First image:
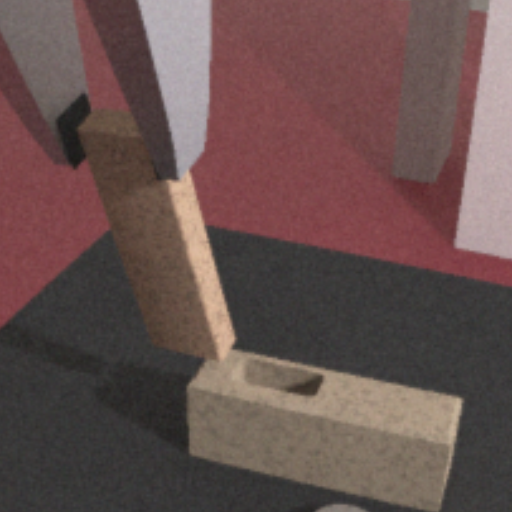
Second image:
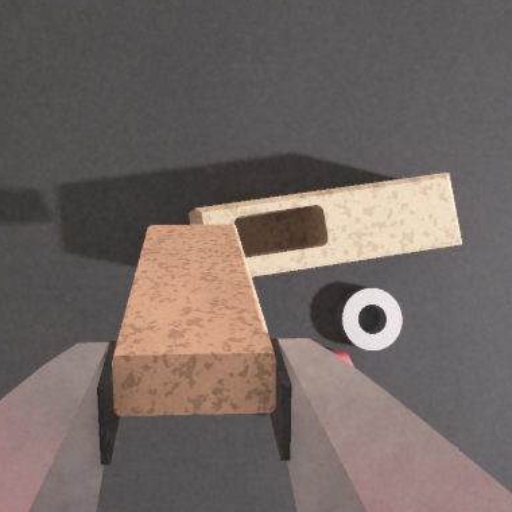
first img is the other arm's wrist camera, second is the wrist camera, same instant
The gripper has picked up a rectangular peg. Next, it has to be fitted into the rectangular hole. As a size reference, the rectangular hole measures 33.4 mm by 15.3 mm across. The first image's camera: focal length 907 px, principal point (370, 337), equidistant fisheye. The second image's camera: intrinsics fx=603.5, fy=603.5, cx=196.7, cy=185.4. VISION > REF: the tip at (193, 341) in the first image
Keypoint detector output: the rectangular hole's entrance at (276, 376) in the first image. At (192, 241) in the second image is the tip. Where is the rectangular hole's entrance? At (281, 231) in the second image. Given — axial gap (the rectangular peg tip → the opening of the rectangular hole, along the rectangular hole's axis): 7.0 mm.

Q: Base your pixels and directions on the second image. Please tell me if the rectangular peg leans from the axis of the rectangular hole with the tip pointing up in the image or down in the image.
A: up

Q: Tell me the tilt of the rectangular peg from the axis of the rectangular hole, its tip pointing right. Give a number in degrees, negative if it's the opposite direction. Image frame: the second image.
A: +4.0

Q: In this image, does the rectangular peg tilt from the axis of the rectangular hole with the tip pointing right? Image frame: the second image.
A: yes

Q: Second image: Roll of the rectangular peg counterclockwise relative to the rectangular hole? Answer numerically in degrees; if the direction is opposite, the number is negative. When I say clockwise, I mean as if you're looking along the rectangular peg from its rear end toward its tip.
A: -6.8

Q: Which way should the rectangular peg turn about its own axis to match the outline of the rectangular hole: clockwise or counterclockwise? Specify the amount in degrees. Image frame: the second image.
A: counterclockwise, 6.8°

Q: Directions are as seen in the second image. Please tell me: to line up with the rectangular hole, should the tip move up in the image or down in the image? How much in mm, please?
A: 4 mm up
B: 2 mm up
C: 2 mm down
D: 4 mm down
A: A

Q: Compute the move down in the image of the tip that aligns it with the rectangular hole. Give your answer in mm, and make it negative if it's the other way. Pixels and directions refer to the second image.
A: -4

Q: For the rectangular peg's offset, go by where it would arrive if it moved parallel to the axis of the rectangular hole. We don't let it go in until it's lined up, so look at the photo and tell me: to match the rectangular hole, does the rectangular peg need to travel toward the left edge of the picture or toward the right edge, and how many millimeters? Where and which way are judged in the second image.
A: Toward the right edge, 33 mm

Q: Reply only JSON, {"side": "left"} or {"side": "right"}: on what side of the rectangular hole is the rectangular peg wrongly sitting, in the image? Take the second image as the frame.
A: {"side": "left"}
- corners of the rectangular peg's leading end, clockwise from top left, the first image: (166, 322), (236, 338), (222, 362), (151, 345)
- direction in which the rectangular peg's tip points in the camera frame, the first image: [0.08, 0.68, 0.73]
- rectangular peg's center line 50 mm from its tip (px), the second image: (192, 293)
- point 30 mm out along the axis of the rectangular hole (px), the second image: (303, 228)
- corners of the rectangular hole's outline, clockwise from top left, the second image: (233, 216), (322, 203), (329, 245), (239, 258)
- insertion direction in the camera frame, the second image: [-0.09, 0.10, 0.99]
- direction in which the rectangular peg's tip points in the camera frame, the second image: [-0.01, -0.18, 0.98]
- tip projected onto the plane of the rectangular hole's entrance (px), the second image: (190, 242)
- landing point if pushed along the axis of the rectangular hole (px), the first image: (194, 357)
